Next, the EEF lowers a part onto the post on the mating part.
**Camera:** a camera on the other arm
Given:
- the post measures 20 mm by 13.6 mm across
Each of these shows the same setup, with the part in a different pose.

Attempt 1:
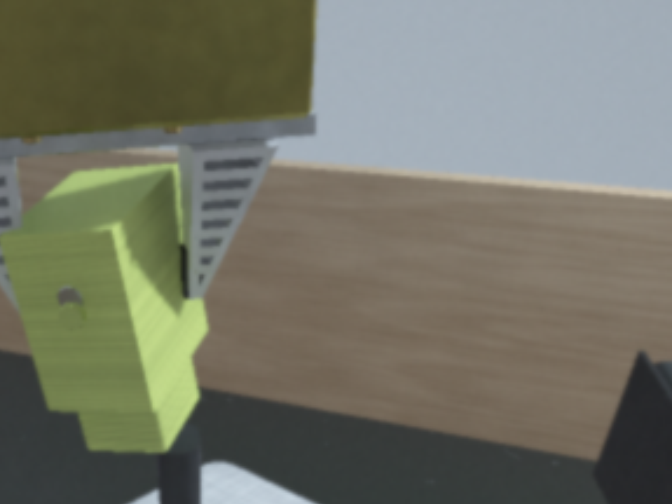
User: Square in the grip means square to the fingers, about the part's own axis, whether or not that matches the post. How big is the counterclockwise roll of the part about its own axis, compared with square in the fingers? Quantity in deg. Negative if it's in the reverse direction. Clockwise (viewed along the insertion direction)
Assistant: -29

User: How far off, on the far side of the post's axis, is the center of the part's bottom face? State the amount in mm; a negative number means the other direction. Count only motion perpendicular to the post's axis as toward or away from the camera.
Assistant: -3.7

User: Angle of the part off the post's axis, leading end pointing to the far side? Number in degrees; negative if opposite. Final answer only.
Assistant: 2

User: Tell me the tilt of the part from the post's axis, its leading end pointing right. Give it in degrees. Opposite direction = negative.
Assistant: 9

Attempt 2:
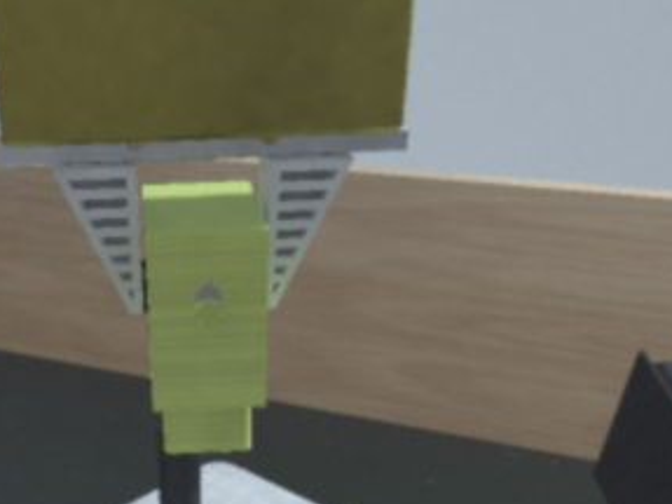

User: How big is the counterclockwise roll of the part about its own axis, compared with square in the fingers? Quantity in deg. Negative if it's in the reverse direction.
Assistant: 0

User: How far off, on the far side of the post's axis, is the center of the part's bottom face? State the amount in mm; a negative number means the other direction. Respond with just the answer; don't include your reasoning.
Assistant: 5.0

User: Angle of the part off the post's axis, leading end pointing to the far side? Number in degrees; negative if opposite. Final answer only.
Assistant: 0

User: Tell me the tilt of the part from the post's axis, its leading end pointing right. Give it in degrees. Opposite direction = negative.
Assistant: 0

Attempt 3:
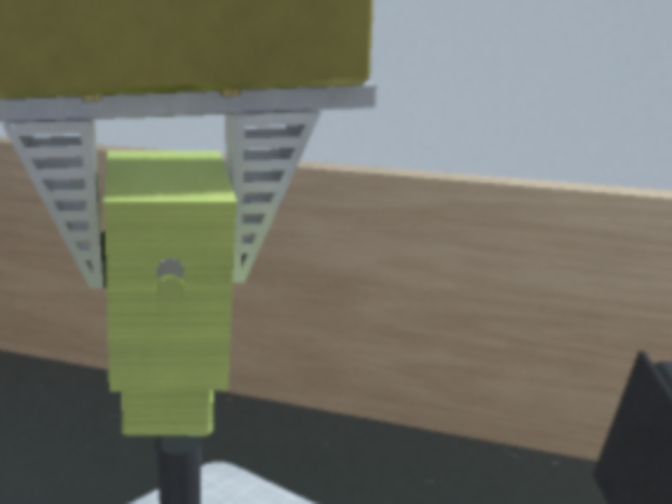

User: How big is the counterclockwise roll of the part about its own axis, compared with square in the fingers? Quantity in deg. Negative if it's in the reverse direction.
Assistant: 0

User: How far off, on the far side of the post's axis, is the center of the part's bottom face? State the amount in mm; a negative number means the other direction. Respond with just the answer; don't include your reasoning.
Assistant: -3.7

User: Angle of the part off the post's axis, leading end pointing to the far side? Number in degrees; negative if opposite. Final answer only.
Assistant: 2

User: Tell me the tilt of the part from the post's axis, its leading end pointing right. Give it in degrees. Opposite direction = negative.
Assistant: -2

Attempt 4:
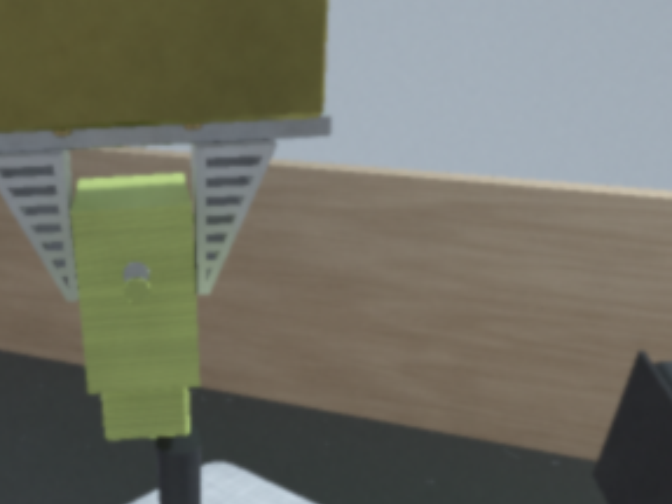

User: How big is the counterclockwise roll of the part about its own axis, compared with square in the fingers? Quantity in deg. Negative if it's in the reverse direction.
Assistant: 0

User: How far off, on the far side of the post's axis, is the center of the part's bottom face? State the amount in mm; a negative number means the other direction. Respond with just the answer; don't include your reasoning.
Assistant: 8.8

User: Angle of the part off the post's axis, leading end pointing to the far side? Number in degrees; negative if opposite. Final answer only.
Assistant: -4

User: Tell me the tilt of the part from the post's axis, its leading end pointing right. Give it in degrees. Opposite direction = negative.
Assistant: 1

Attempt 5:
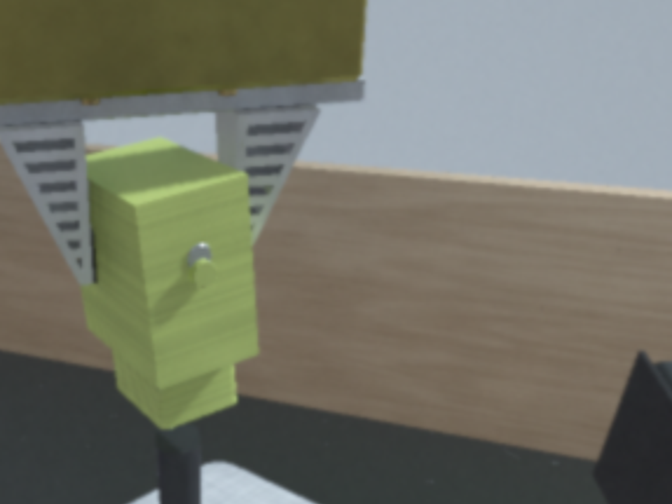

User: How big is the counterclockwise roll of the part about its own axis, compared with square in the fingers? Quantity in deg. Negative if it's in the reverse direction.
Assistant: 17

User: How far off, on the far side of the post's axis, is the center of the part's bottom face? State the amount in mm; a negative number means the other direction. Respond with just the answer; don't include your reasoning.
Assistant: 2.8

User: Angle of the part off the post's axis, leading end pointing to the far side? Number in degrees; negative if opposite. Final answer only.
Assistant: 4

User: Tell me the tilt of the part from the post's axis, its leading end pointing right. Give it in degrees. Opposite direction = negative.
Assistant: 4

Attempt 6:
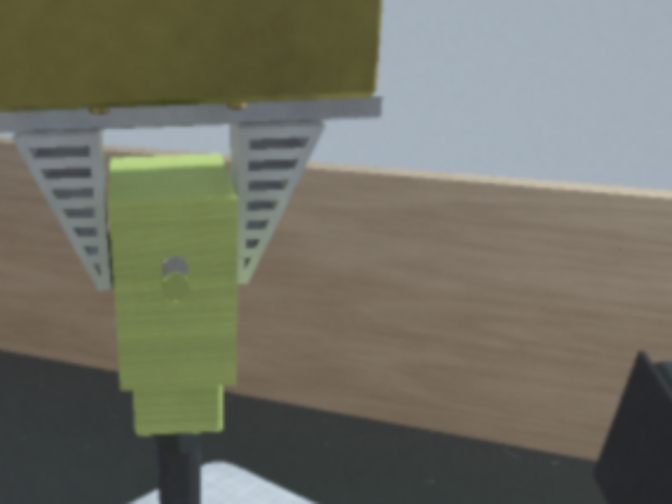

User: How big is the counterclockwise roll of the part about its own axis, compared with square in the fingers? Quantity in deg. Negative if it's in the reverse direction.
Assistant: 0

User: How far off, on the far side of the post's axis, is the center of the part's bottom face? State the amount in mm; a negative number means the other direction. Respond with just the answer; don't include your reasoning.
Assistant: 0.0

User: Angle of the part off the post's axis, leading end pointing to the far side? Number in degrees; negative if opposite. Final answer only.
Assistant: 0

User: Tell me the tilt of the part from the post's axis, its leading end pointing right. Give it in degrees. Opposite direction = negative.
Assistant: 0

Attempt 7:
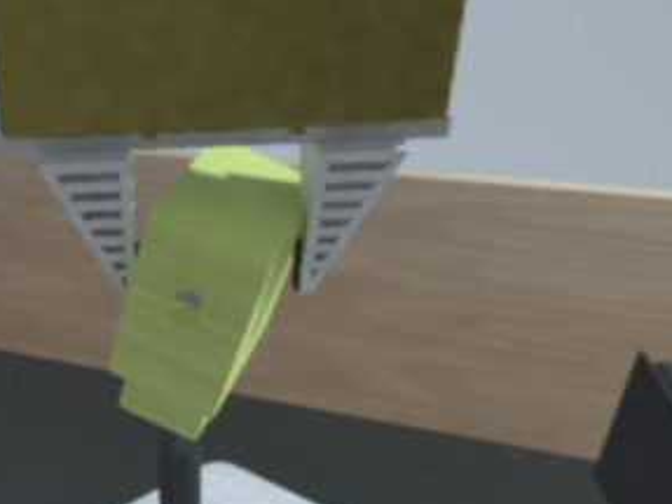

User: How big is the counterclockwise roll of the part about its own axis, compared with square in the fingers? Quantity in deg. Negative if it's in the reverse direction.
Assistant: -25

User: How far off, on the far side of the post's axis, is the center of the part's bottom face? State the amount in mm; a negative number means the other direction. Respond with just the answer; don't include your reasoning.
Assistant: 2.3

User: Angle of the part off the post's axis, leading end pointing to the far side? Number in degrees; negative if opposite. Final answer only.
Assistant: 18

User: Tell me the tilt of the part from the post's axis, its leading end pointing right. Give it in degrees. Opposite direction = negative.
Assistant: -15

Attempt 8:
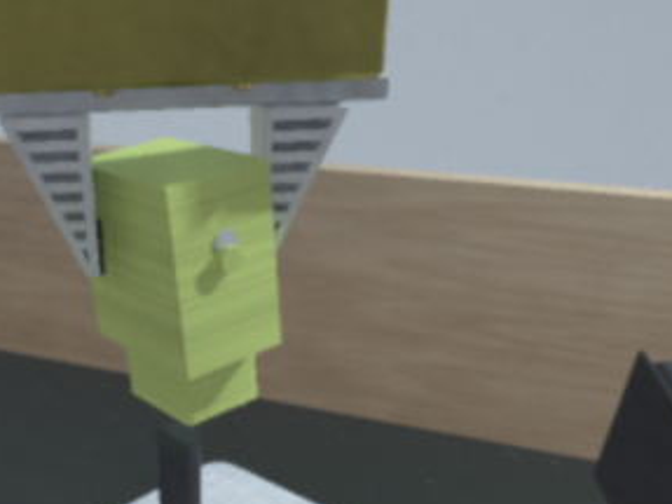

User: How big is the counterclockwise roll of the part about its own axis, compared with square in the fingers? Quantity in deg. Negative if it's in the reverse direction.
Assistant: 31

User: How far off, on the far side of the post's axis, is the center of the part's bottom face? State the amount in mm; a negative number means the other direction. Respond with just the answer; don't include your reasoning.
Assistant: 0.3

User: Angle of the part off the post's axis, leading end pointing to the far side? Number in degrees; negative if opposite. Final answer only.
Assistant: 0

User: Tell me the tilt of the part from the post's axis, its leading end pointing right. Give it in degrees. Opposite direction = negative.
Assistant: 5
